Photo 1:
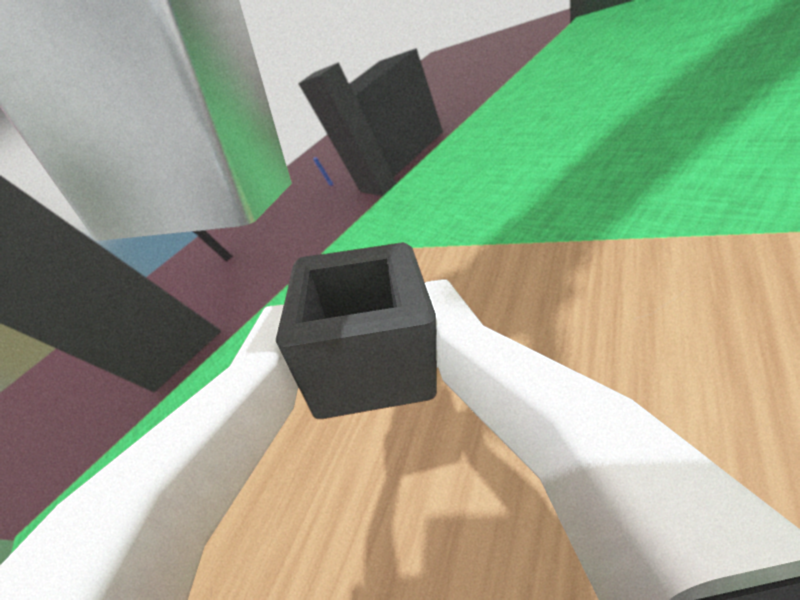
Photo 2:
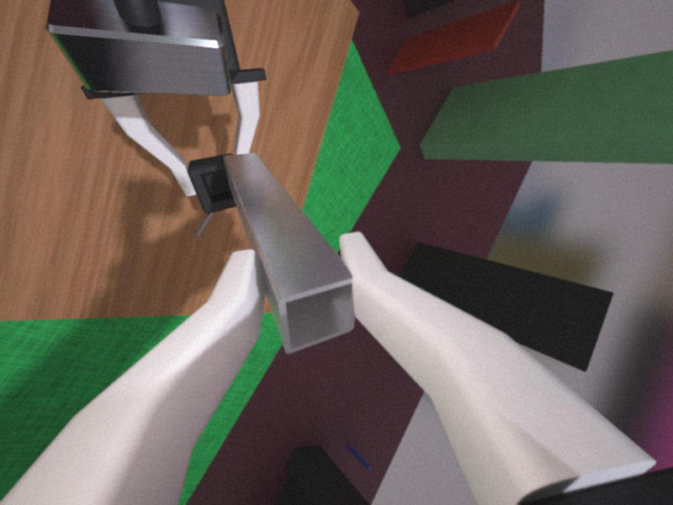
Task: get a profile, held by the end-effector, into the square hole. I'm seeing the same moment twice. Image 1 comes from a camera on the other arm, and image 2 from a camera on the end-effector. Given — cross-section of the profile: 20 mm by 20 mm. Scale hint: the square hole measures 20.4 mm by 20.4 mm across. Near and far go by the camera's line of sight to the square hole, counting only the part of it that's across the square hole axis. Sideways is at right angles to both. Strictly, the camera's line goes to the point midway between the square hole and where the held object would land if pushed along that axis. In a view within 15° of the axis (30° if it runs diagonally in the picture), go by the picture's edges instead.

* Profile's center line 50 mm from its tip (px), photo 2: [259, 200]
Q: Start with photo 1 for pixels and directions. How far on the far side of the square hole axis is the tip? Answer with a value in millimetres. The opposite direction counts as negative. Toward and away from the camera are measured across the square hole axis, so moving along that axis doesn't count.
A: -8.6
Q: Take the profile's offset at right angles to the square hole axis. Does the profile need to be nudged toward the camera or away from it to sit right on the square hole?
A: Away from it
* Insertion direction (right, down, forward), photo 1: [0.09, 0.77, 0.63]
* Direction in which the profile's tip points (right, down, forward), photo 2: [-0.42, -0.52, 0.75]
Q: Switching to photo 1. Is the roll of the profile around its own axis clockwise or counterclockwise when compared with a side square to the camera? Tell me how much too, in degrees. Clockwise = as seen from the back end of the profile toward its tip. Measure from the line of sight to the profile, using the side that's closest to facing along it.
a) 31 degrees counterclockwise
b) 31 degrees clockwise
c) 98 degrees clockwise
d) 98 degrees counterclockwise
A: b
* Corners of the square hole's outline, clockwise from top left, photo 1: [308, 267], [386, 255], [397, 304], [300, 319]
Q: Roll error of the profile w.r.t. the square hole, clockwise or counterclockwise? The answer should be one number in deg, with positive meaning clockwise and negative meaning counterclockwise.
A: 6
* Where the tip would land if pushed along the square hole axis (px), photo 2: [238, 162]
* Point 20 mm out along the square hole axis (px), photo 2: [224, 193]
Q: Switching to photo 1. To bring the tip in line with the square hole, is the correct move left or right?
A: Right
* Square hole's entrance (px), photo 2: [222, 186]
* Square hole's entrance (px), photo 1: [348, 283]
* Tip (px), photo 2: [243, 170]
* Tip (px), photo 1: [208, 206]
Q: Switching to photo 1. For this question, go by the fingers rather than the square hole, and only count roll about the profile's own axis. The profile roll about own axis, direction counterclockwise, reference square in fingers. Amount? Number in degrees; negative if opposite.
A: -7
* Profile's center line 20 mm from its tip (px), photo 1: [126, 24]
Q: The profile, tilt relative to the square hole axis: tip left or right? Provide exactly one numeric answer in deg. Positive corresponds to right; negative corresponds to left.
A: -1
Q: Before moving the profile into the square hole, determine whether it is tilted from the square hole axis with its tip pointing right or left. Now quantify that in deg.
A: Left, 1 degree
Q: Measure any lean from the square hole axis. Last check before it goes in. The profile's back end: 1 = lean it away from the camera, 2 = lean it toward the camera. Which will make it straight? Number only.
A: 2
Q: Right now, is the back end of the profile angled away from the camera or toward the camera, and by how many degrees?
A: Away from the camera, 4 degrees
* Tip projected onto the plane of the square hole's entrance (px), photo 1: [272, 333]
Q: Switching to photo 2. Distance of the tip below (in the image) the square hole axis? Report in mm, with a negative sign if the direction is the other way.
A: -14.9
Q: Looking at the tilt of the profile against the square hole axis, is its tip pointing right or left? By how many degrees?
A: 0 degrees
